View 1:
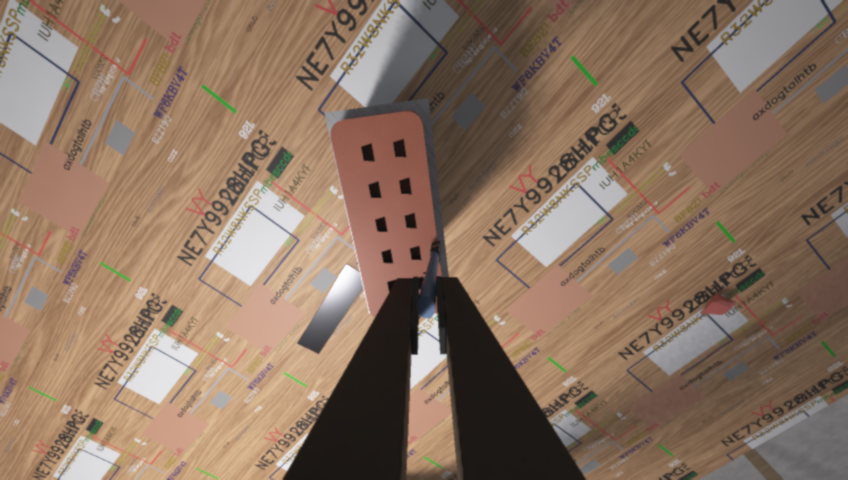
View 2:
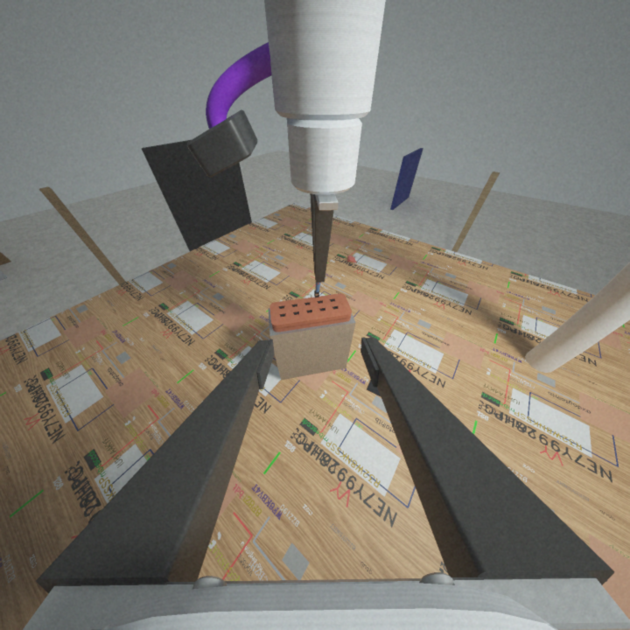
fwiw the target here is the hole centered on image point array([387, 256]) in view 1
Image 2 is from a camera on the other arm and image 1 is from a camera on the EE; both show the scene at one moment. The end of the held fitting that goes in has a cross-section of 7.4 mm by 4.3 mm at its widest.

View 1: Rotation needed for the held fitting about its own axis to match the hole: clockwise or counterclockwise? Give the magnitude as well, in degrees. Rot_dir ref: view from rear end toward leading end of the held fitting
counterclockwise, 2 deg

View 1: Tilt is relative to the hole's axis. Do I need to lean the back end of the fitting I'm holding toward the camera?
Yes.

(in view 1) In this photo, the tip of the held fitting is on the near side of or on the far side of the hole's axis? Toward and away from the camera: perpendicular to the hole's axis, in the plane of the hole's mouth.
near side

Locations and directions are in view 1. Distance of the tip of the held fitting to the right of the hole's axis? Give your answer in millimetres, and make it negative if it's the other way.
24.9

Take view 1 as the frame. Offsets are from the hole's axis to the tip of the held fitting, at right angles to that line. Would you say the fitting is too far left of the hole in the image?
No

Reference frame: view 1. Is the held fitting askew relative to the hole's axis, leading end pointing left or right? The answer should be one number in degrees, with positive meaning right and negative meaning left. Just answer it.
6

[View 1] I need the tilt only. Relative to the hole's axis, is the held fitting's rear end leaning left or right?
left
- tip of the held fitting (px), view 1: [436, 246]
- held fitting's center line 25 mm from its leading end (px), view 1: [432, 270]
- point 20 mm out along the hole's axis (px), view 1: [382, 274]
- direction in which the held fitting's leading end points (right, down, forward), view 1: [0.11, -0.41, 0.91]
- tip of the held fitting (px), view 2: [316, 296]
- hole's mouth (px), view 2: [322, 309]
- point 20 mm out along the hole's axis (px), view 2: [323, 298]
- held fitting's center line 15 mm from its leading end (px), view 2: [317, 289]
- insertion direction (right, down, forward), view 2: [0.00, 0.68, 0.73]
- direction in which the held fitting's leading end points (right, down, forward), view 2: [-0.05, 0.59, 0.80]
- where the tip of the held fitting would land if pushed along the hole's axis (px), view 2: [316, 296]
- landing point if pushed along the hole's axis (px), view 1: [436, 246]

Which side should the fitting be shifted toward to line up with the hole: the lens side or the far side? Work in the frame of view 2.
the lens side

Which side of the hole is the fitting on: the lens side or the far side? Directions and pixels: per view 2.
the far side
